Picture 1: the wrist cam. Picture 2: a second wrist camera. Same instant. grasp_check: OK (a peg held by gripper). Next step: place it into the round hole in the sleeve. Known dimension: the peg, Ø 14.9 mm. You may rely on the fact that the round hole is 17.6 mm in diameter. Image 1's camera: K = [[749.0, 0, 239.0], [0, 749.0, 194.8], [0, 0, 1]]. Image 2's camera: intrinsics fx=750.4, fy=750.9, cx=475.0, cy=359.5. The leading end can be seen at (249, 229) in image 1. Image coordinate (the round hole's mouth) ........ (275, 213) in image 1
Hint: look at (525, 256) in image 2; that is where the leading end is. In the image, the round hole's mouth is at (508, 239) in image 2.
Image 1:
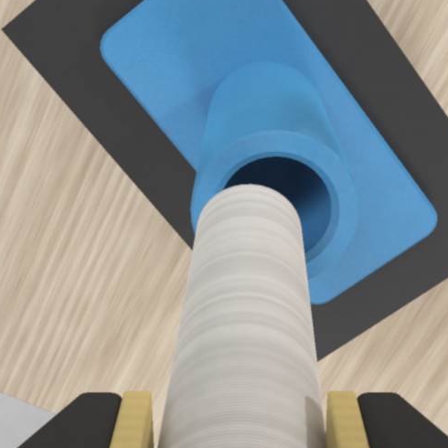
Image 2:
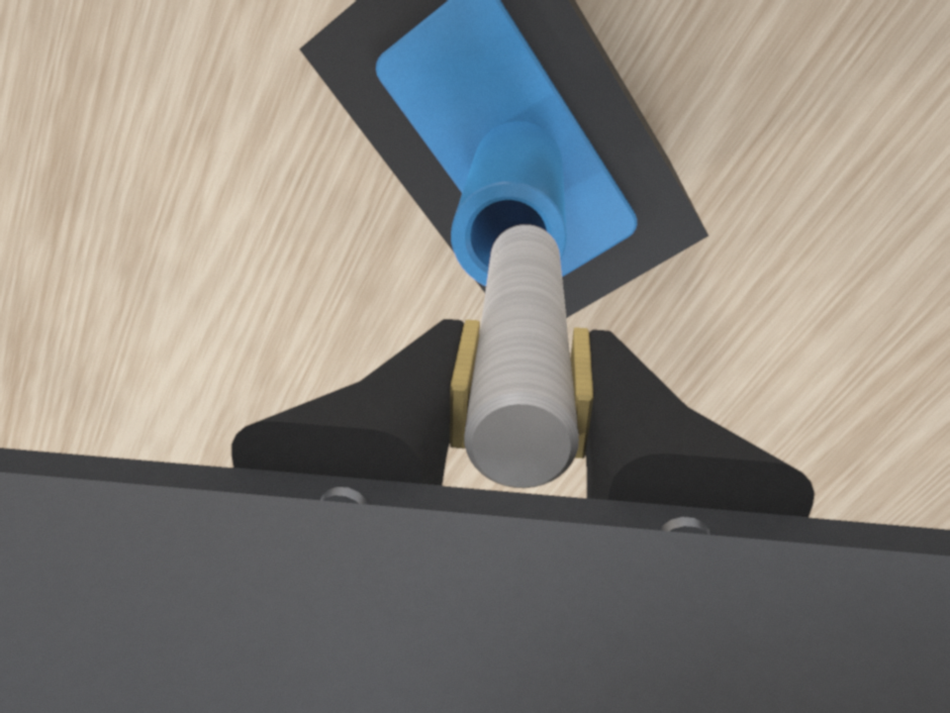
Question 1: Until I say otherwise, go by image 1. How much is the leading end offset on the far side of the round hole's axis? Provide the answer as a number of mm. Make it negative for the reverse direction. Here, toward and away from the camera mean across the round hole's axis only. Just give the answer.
-1
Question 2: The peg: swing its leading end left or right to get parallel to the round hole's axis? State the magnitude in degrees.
left, 1°
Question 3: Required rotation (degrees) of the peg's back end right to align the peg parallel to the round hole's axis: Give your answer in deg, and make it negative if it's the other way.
1
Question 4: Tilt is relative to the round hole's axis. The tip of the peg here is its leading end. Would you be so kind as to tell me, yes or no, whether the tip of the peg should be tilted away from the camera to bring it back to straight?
Yes
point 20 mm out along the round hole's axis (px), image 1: (280, 269)
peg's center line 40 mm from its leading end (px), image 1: (243, 412)
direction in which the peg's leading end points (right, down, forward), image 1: [0.03, -0.39, 0.92]
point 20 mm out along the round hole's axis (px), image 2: (503, 274)
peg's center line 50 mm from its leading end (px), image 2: (522, 361)
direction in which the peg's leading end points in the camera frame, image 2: [0.07, -0.45, 0.89]
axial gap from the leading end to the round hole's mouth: 8 mm
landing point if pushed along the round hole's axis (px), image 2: (526, 243)
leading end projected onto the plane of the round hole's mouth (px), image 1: (248, 208)
